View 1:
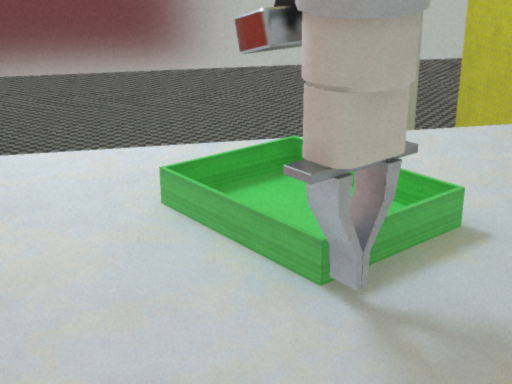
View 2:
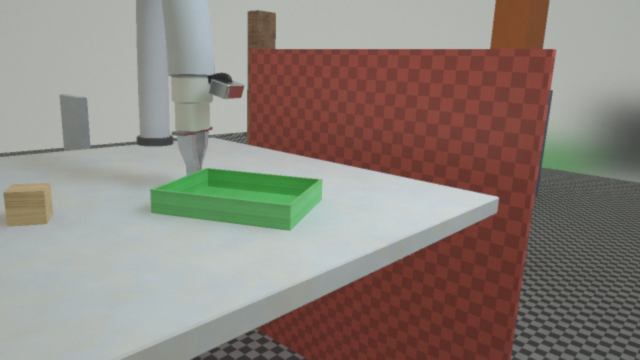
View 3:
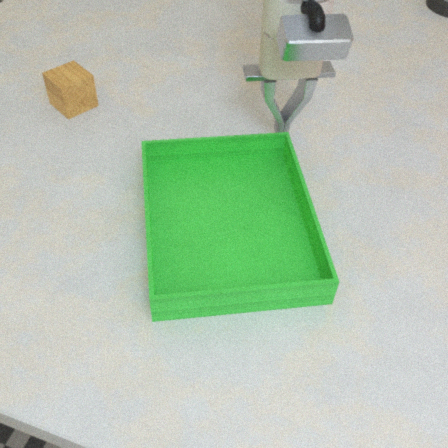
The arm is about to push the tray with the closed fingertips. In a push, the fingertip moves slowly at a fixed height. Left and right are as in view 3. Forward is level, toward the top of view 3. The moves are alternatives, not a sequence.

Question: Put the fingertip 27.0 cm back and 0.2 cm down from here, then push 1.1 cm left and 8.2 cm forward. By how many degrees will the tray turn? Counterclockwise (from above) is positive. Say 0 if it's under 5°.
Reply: 8

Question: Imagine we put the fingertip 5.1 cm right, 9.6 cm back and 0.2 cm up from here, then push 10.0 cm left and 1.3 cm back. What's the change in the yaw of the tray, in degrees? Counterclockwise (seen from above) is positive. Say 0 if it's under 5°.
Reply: 8

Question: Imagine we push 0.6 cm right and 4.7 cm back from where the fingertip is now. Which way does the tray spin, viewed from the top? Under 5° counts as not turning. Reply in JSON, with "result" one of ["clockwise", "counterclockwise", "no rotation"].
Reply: {"result": "clockwise"}
